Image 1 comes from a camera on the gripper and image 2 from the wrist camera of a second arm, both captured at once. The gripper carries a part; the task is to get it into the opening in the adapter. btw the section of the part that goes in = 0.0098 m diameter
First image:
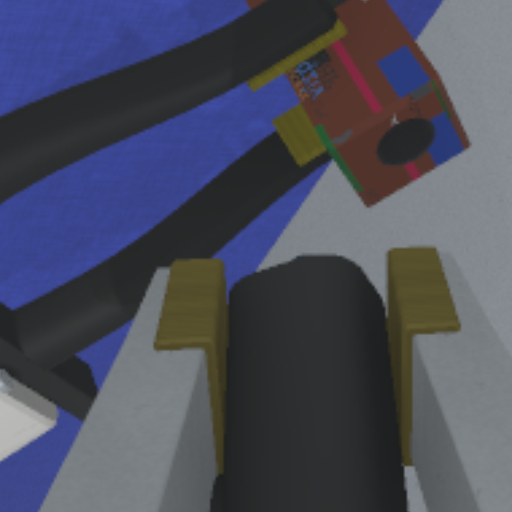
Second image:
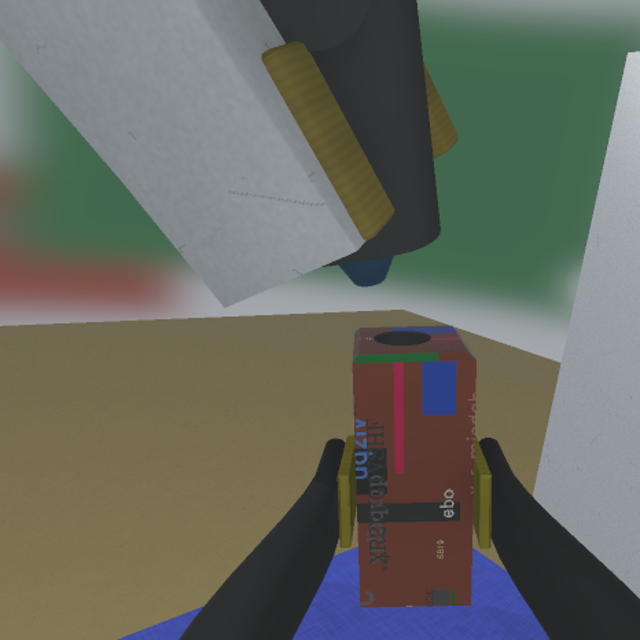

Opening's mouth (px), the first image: [406, 142]
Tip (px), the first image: [306, 263]
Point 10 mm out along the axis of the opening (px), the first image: [430, 180]
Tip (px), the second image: [369, 279]
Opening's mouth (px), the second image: [402, 337]
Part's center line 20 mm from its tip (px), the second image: [346, 148]
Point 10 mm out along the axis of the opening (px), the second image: [401, 289]
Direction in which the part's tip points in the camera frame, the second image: [0.17, 0.85, 0.50]
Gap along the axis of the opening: 16 mm
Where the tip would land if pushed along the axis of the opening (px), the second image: [372, 378]
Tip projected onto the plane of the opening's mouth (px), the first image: [274, 195]

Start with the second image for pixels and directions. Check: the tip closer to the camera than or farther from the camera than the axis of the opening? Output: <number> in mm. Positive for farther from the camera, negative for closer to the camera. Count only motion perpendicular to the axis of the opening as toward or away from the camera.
-25

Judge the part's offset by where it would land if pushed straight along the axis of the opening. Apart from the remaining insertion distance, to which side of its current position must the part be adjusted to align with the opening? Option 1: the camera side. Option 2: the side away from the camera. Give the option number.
2

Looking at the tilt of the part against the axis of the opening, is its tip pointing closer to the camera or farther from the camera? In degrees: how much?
17° farther

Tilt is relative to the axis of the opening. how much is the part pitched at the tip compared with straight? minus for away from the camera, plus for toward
-17°
